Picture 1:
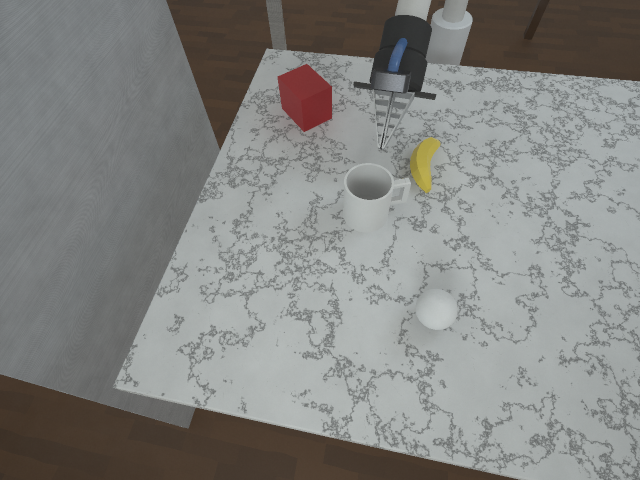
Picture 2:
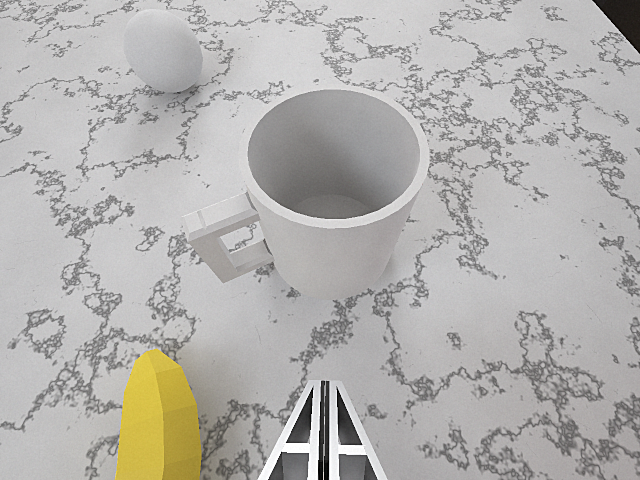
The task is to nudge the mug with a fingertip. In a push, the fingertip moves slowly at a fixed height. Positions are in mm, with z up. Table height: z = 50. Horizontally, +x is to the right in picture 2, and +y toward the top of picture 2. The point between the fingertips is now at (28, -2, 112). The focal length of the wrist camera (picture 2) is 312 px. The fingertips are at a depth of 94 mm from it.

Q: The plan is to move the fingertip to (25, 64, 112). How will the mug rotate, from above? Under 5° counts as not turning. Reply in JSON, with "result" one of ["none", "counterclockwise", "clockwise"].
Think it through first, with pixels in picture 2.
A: The push goes from (324, 400) to (317, 214).
In picture 2, it goes mostly up.
The center of mass is at (320, 216). Projected to the push's height, it's at (319, 181).
The push's line passes through the center of mass.
Pushing up, through the center of mass, slides it with almost no turn.
Answer: {"result": "none"}

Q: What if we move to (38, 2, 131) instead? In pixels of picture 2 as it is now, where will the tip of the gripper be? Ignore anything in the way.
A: (364, 380)

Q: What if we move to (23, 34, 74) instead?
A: (314, 314)

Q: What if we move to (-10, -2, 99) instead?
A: (213, 400)

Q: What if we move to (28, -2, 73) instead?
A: (324, 401)

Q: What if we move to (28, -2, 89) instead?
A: (324, 400)

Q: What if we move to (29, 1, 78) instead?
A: (327, 391)

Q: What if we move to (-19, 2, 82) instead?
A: (206, 388)
